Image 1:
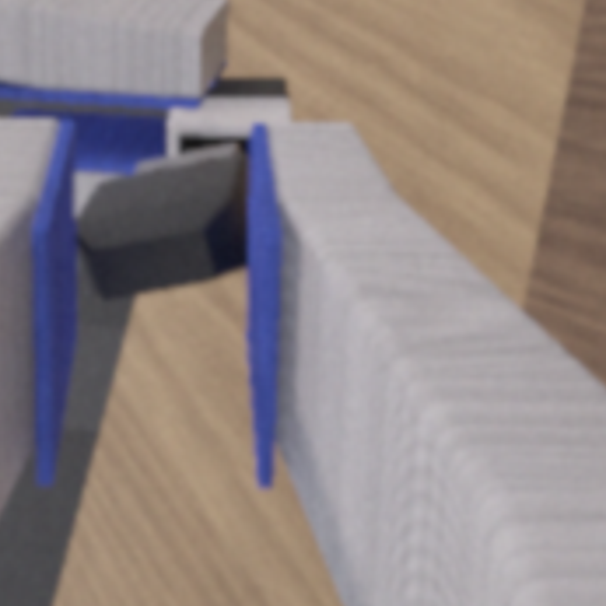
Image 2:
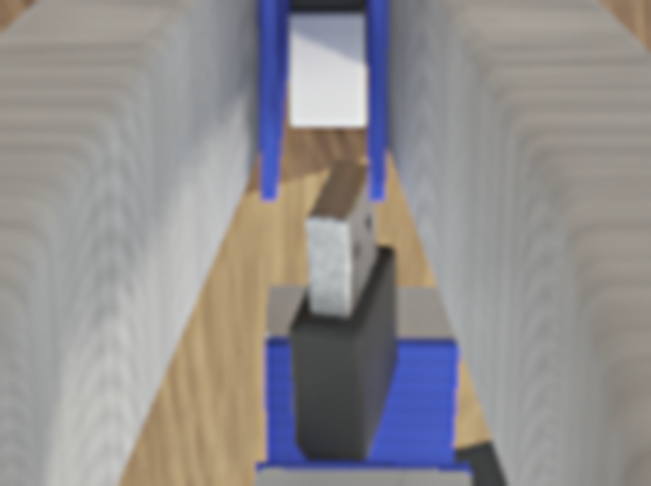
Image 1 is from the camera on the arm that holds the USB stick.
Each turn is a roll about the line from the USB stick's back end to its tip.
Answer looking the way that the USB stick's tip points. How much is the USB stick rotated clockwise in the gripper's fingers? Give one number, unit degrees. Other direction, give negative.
-14

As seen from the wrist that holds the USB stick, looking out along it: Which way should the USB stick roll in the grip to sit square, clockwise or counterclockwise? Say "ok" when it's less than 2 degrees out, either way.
clockwise
